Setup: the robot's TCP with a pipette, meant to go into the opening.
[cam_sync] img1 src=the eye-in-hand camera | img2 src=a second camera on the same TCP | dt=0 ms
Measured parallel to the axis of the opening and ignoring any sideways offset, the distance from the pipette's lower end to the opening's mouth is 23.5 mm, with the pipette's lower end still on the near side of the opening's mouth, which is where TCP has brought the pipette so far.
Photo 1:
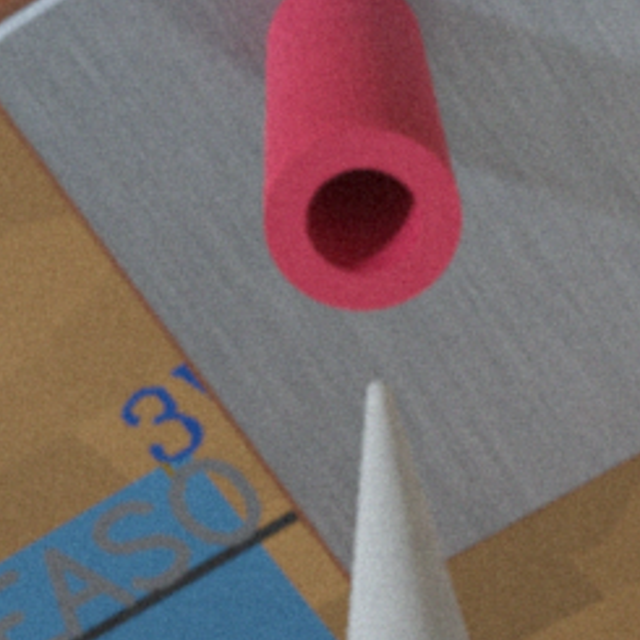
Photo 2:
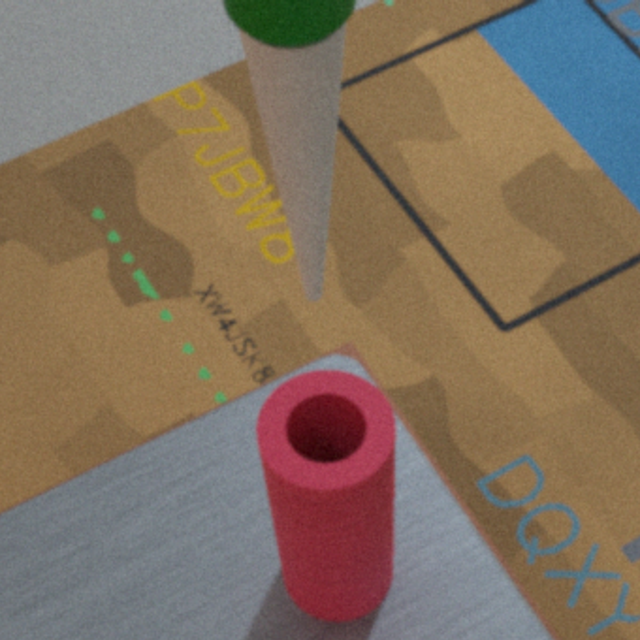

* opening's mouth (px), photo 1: [362, 221]
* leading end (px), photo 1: [380, 392]
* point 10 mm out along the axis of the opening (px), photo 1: [369, 285]
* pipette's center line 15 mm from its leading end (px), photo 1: [396, 544]
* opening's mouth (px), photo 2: [326, 428]
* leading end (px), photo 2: [313, 294]
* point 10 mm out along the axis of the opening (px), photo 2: [321, 377]
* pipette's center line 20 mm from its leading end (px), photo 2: [300, 132]
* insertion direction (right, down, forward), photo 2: [-0.02, 0.42, 0.91]
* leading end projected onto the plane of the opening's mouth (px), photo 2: [325, 427]
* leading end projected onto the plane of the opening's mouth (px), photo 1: [362, 222]

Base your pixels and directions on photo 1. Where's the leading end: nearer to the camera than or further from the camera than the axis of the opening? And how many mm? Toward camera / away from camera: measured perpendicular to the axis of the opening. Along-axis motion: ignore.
0.1 mm further

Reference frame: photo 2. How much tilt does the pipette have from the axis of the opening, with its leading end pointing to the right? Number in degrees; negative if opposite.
0
